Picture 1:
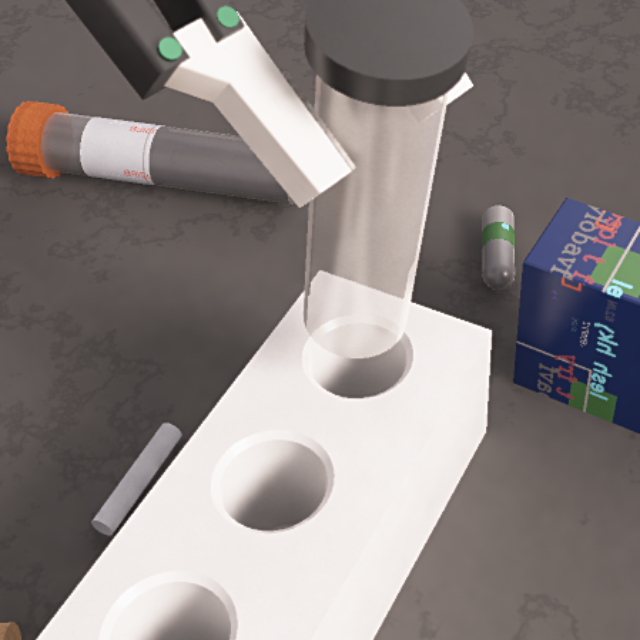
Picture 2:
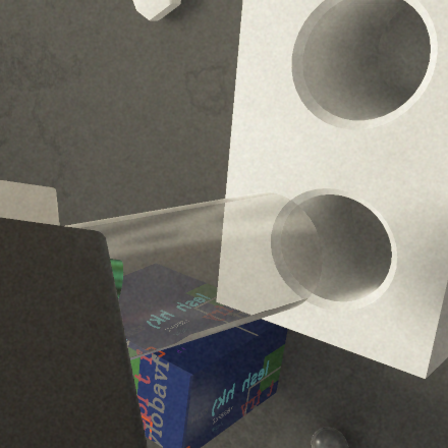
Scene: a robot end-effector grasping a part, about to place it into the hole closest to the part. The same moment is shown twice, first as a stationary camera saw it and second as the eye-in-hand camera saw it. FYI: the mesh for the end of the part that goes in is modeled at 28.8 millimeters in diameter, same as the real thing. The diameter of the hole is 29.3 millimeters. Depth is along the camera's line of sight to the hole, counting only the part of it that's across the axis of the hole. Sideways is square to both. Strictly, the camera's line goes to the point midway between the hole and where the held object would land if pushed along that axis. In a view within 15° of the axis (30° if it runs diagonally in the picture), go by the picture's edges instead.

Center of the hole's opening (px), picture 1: (357, 355)
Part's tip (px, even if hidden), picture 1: (355, 317)
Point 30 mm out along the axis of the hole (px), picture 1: (352, 286)
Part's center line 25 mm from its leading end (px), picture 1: (361, 262)
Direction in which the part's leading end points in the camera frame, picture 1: [-0.14, 0.60, 0.79]
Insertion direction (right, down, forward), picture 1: [-0.01, 0.69, 0.72]
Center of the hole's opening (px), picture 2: (329, 250)
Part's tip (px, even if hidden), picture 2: (271, 251)
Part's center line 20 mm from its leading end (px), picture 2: (212, 265)
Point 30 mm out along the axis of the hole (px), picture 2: (268, 282)
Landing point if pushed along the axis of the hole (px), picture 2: (319, 228)
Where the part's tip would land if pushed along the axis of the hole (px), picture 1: (359, 371)

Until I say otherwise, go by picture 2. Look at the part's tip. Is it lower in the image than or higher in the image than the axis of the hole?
Higher

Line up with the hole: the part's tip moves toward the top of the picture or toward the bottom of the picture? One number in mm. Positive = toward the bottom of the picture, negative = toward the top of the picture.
+6

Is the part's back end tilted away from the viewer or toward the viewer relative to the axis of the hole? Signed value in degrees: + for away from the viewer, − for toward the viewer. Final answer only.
+5.5

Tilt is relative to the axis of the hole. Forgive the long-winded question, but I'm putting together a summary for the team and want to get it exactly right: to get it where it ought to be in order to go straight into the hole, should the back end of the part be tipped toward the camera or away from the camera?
Toward

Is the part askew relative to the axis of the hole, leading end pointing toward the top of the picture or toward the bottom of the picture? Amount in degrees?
7.8° down

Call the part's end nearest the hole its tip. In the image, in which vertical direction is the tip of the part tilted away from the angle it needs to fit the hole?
Down

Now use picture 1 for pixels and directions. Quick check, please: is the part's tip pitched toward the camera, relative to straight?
No
